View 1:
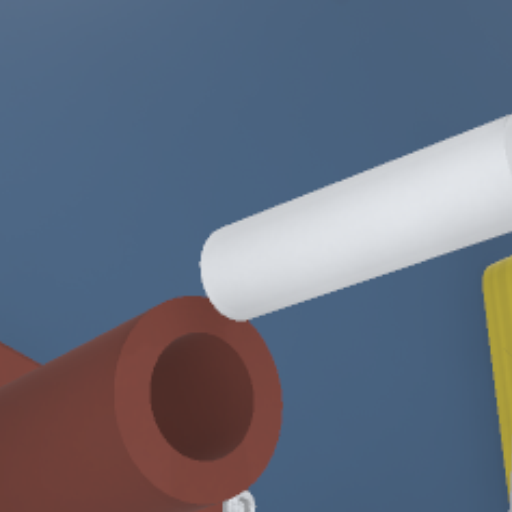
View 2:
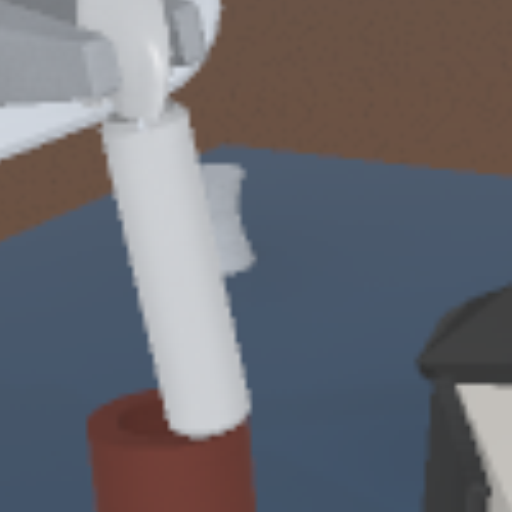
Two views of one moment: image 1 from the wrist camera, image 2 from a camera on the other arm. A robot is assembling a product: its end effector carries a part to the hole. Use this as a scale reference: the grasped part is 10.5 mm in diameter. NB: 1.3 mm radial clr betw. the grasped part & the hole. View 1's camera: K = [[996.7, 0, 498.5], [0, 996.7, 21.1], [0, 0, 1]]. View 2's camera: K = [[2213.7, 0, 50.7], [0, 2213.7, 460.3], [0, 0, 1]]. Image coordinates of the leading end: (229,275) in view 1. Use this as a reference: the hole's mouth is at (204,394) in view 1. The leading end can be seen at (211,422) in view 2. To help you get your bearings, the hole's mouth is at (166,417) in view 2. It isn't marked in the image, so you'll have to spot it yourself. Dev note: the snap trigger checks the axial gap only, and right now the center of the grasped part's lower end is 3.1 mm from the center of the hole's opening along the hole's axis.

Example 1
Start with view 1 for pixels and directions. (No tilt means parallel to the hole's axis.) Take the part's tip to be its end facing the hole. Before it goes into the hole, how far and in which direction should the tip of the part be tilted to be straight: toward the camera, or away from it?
4° away from the camera

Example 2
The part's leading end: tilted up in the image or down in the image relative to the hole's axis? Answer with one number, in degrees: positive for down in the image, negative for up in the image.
-5

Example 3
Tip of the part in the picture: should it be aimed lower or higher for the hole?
lower

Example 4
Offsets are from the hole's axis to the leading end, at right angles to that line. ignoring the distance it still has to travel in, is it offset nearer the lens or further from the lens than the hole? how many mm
further from the lens, 6.5 mm

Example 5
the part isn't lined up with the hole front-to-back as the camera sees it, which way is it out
back, away from the camera

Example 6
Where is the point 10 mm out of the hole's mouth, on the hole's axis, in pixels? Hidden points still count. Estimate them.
(266,367)

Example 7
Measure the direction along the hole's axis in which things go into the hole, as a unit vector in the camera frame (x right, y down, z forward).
[-0.76, 0.45, 0.46]

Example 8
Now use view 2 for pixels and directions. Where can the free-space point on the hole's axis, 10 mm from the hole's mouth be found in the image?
(159,345)

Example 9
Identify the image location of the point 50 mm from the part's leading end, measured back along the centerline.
(125,37)

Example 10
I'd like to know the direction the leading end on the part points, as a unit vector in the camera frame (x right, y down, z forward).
[0.23, 0.89, 0.39]

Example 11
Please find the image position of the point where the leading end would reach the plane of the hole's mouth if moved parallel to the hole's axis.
(213,444)

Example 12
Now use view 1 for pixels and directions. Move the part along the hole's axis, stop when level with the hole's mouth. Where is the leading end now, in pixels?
(211,284)

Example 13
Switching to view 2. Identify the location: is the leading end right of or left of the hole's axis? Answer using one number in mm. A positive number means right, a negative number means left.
5.6

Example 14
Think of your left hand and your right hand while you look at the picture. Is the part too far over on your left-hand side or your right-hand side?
It's too far over on the right-hand side.

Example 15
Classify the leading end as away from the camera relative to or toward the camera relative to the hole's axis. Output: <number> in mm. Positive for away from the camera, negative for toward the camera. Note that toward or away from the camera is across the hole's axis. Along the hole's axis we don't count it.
-10.9

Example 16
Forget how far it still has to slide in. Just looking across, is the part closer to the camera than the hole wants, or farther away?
closer
